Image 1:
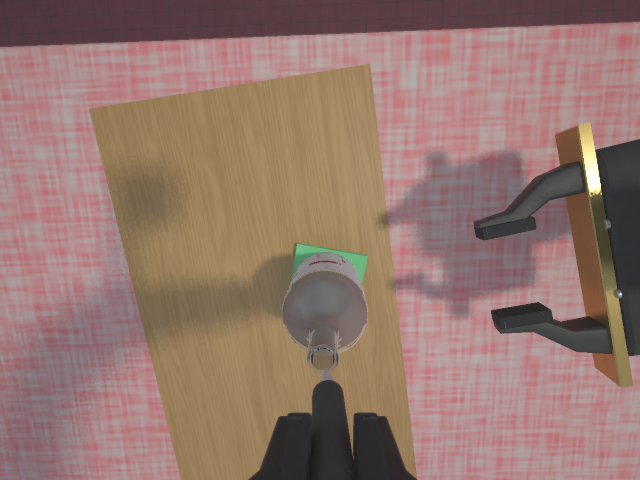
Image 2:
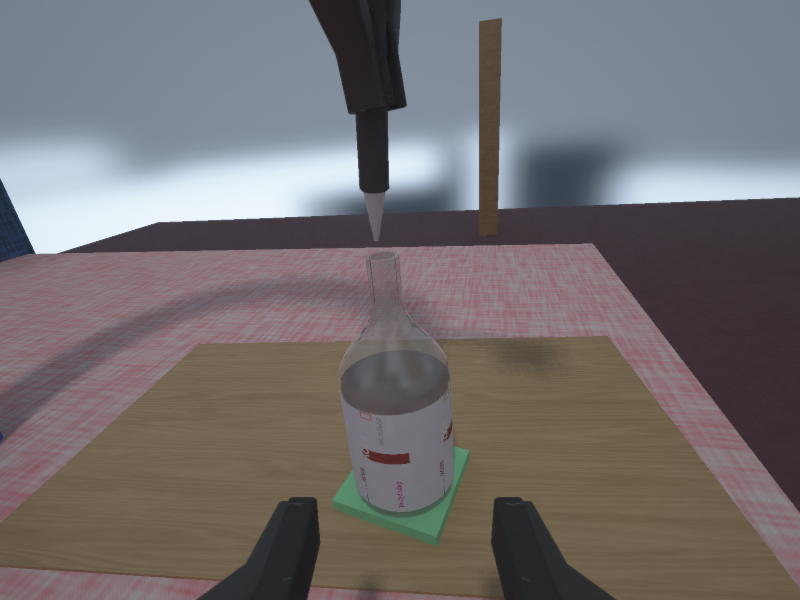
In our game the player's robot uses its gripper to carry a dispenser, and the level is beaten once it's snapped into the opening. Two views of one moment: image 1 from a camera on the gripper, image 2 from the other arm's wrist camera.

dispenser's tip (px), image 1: (326, 369)
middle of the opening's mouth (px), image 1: (322, 359)
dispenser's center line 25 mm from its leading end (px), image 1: (328, 401)
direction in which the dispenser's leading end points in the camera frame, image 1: [-0.02, -0.09, 1.00]
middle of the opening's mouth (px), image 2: (382, 255)
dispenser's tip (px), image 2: (376, 241)
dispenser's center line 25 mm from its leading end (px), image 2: (373, 175)
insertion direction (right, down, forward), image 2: [0.08, 0.91, 0.41]
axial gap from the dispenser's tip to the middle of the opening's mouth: 7 mm
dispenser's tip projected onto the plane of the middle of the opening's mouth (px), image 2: (378, 257)
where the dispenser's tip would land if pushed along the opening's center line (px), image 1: (326, 361)
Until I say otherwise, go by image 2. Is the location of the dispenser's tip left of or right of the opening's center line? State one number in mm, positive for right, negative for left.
-2
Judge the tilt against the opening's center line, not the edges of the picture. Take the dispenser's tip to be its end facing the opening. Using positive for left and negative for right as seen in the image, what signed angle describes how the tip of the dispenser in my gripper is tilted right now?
4°
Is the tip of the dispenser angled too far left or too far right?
Too far left
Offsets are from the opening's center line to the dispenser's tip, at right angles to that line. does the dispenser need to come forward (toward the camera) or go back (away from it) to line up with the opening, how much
back, 1 mm
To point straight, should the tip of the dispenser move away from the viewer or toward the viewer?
toward
